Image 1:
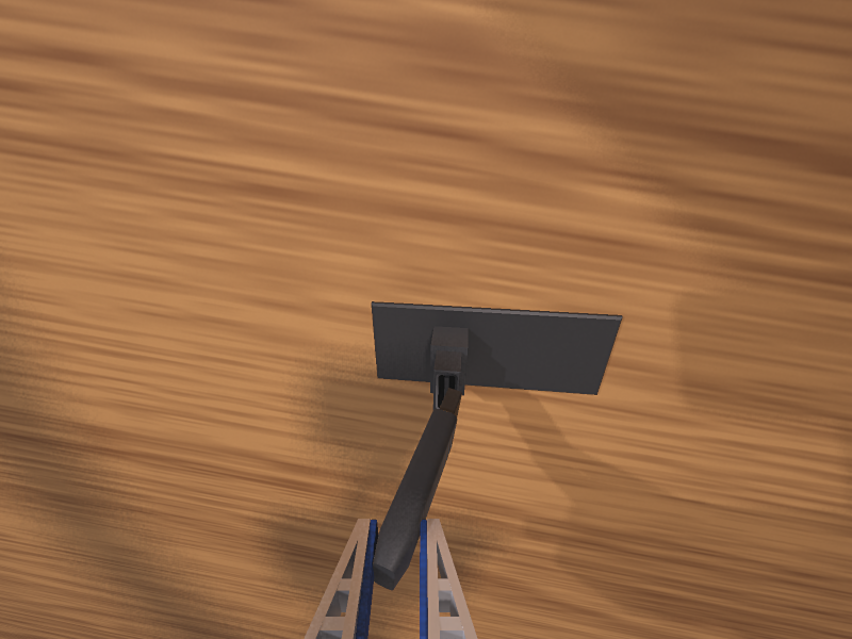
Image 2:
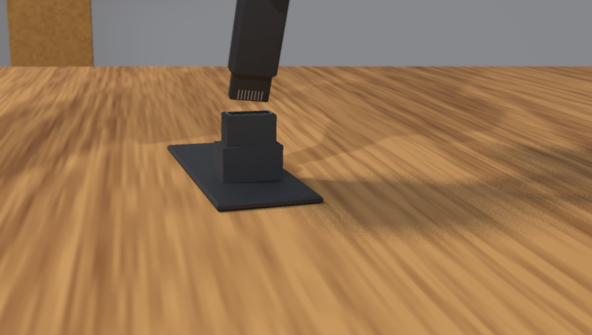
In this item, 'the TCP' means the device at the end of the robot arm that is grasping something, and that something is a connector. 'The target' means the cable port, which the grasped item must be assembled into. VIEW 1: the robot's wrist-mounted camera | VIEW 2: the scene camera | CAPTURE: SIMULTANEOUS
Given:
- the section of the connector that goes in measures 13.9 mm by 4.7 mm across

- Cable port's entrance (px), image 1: (446, 392)
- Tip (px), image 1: (452, 403)
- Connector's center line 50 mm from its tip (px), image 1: (386, 569)
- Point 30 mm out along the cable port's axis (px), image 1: (439, 470)
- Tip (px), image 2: (248, 98)
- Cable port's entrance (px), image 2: (248, 112)
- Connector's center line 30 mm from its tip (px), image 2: (260, 16)
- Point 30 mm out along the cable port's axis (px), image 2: (249, 26)
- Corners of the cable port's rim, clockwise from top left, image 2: (226, 112), (266, 110), (271, 113), (230, 114)
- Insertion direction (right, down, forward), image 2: [-0.02, 0.97, 0.25]
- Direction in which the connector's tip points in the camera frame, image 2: [-0.17, 0.88, 0.43]
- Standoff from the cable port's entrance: 5 mm
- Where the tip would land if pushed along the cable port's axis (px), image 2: (247, 111)
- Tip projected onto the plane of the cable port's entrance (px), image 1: (453, 393)
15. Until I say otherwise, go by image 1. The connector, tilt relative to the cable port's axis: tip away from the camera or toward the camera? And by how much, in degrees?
Toward, 4°
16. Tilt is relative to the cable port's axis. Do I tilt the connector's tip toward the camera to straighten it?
No.
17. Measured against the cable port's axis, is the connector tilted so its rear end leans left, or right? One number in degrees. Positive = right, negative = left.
-14
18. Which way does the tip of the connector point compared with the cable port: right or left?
Right
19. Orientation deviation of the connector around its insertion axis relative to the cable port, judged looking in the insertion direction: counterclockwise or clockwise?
clockwise
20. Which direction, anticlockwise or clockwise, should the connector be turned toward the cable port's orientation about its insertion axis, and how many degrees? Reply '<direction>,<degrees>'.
anticlockwise,6
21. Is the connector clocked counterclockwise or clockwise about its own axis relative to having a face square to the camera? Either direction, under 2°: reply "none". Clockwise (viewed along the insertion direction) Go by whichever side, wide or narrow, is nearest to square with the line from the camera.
Counterclockwise
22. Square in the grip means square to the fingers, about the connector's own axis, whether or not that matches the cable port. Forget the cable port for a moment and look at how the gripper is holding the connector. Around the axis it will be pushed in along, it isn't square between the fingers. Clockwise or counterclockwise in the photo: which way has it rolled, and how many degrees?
clockwise, 5 degrees
